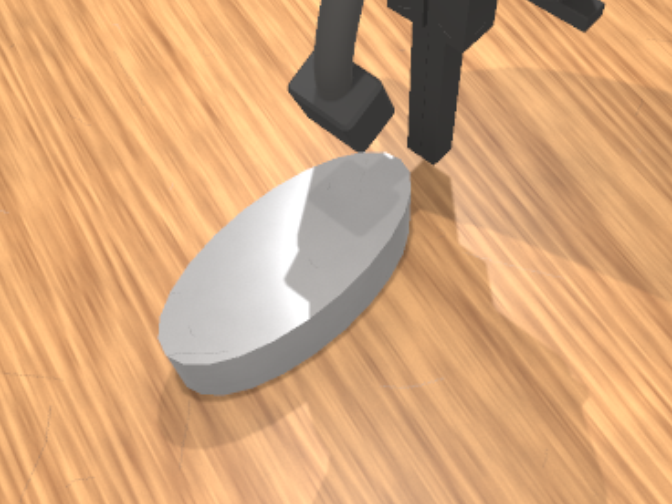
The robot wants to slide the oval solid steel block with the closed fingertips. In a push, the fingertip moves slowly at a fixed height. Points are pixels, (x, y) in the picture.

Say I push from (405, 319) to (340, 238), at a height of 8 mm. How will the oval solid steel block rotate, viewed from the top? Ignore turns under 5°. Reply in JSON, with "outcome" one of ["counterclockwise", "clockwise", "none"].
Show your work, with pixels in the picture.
In the picture, it goes mostly up.
The center of mass is at (295, 271). Projected to the push's height, it's at (297, 281).
The push's line passes right of the center of mass.
Pushing up, right of the center of mass, turns it counterclockwise.
Answer: {"outcome": "counterclockwise"}
